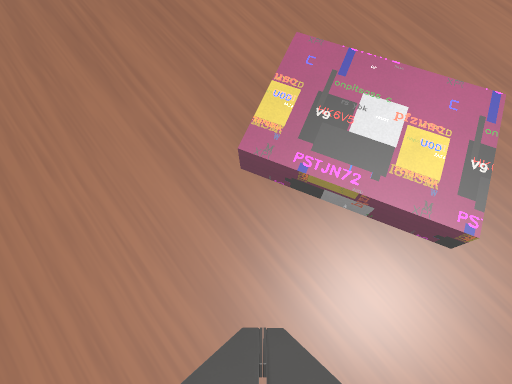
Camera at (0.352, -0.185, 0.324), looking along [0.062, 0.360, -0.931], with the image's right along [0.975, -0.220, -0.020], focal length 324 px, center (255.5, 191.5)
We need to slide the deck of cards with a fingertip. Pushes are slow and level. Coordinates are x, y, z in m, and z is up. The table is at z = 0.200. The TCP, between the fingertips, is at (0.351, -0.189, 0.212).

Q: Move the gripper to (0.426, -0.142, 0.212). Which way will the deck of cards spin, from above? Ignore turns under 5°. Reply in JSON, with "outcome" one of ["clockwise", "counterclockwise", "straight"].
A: {"outcome": "counterclockwise"}

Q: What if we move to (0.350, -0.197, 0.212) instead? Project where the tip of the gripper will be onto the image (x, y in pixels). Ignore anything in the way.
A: (263, 361)

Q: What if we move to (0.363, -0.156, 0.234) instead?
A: (276, 206)
